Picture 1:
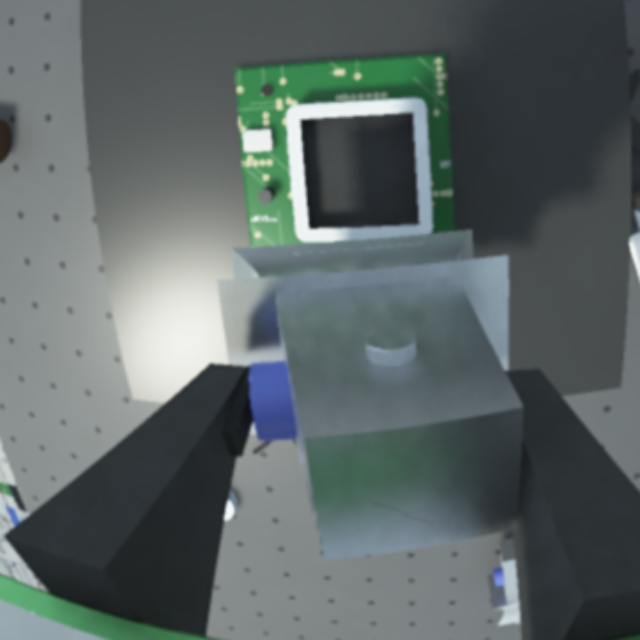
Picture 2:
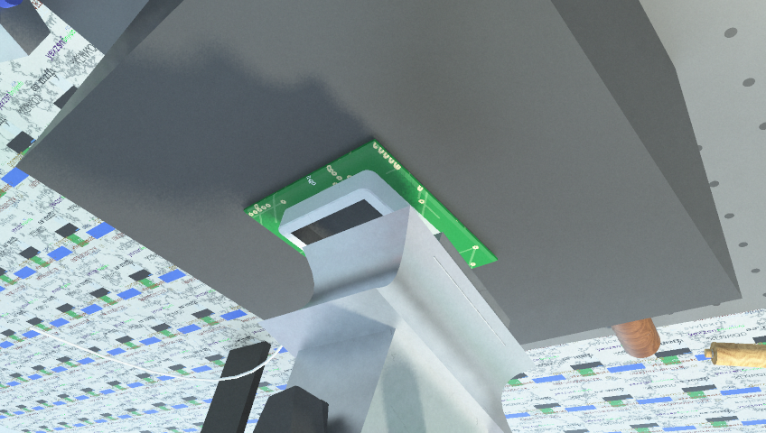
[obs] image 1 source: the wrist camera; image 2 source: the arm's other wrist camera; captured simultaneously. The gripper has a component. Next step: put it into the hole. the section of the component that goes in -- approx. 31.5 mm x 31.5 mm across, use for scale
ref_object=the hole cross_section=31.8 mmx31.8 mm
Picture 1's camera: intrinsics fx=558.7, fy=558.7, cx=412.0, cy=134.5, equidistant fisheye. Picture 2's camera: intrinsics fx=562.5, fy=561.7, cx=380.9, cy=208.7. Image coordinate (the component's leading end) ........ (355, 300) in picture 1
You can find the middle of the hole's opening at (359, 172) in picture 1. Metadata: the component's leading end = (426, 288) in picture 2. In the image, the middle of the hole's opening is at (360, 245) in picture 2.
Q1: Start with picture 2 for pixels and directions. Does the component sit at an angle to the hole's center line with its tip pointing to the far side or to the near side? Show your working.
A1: If it were straight, the component would be seen about 58° from end-on
It's seen about 50° from end-on
Its tail end leans 58 - 50 = 8° to the near side, so its tip points to the far side
Answer: far side
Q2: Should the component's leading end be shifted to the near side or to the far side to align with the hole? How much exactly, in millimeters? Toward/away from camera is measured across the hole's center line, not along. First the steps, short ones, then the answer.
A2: Tip at (426, 288), hole at (360, 245)
Gap along the axis ≈ 23.8 mm
Pushed straight in, it lands at (435, 217)
Its miss has a component of 40.3 px to the near side
Scale that way ≈ 2.03 px/mm
Offset = 40.3 / 2.03 = 19.9 mm
Answer: far side, 19.9 mm
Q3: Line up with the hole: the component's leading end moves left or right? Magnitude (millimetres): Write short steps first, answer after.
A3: Tip at (426, 288), hole at (360, 245)
Gap along the axis ≈ 23.8 mm
Pushed straight in, it lands at (435, 217)
Its miss has a component of 68.7 px right
Scale that way ≈ 3.35 px/mm
Offset = 68.7 / 3.35 = 20.5 mm
Answer: left, 20.5 mm
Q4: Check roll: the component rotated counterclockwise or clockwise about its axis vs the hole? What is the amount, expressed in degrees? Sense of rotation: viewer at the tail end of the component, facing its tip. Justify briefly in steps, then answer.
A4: Across its tip, its midline runs from (393, 248) to (457, 324)
Matched to the hole, that would run from (392, 248) to (458, 324)
So it's rolled about 1° clockwise
Answer: clockwise, 1 deg
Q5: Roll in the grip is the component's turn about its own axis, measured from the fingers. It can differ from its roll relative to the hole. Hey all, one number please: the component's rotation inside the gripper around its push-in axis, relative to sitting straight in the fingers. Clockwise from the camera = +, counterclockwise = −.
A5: -2°
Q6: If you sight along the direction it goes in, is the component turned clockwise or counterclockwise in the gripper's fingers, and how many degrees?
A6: Counterclockwise, 2 degrees
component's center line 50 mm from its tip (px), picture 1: (388, 399)
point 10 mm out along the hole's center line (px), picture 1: (355, 178)
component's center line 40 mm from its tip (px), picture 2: (379, 429)
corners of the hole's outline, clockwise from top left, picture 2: (290, 232), (364, 198), (431, 257), (357, 283)
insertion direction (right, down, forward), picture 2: [0.16, -0.76, 0.63]
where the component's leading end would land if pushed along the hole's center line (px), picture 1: (363, 270)
